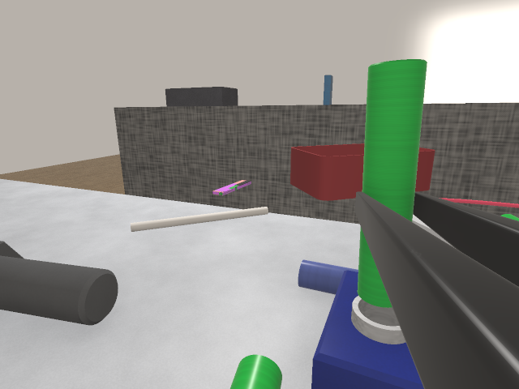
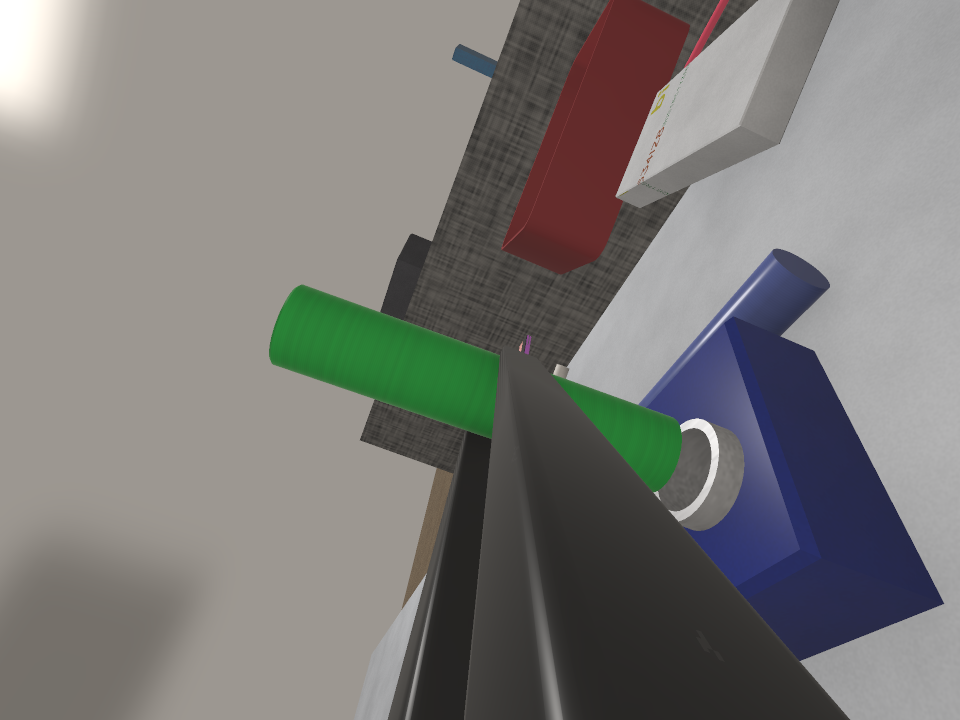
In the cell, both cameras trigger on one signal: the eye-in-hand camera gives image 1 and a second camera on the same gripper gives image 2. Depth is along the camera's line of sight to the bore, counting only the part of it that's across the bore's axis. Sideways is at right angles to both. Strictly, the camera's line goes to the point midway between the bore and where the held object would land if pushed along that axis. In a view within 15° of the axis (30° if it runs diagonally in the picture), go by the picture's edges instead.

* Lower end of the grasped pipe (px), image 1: (380, 294)
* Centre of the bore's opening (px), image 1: (383, 309)
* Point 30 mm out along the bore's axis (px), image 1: (391, 240)
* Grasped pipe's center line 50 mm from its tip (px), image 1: (389, 173)
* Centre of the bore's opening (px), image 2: (682, 468)
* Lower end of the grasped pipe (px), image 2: (658, 454)
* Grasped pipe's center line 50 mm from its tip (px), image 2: (453, 382)
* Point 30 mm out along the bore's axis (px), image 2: (561, 422)
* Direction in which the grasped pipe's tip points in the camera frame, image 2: [0.94, 0.33, 0.11]
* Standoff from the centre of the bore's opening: 5 mm
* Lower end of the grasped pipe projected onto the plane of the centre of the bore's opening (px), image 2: (676, 460)
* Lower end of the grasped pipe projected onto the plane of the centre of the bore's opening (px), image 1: (379, 303)

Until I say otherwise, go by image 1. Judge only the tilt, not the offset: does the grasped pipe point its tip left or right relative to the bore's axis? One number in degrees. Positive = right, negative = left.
2.0

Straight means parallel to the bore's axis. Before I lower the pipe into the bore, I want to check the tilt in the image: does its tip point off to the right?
Yes

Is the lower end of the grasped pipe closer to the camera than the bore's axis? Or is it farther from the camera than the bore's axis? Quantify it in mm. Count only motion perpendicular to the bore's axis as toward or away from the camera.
Farther, 3 mm
